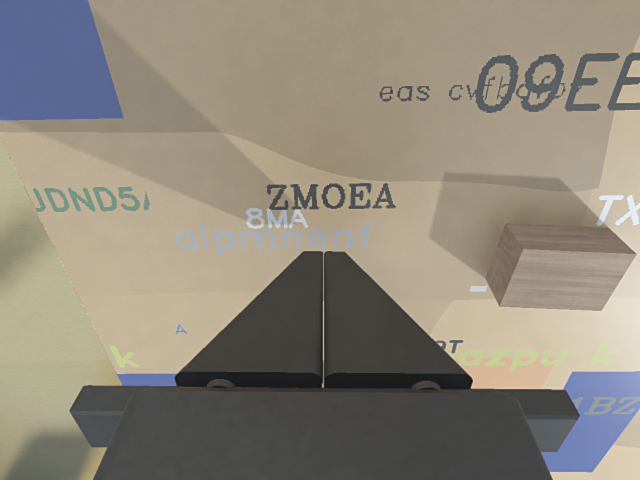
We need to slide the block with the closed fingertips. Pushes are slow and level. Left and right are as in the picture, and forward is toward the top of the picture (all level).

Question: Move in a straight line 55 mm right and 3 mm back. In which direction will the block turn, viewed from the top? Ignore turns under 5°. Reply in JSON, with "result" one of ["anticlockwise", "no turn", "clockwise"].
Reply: {"result": "no turn"}

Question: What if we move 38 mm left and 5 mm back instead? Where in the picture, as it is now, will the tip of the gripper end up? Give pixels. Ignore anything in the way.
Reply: (195, 273)

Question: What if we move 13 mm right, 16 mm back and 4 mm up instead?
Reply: (366, 311)

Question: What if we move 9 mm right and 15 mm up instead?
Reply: (358, 297)
